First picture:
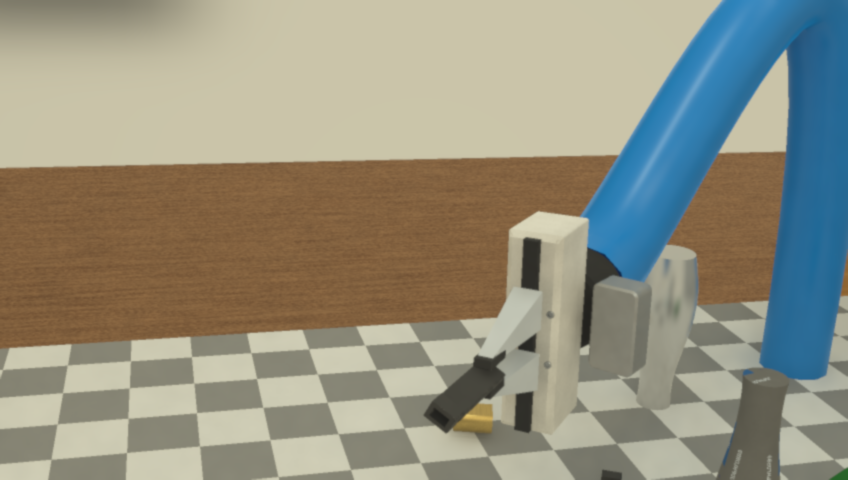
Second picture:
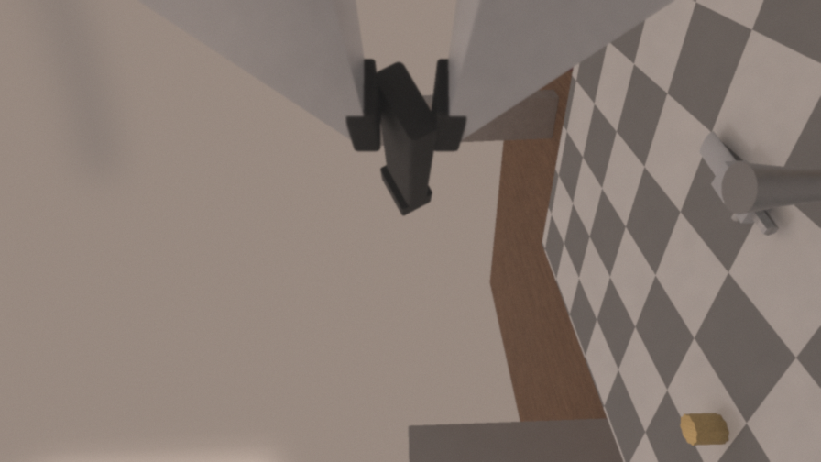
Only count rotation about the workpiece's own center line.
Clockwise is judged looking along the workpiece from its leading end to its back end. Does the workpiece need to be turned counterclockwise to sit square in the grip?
Yes
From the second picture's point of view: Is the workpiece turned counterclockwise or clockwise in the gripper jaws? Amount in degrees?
Counterclockwise, 28°
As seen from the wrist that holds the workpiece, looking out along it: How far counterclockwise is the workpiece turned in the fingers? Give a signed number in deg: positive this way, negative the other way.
+28
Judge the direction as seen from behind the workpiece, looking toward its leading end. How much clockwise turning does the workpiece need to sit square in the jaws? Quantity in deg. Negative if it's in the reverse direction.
+28
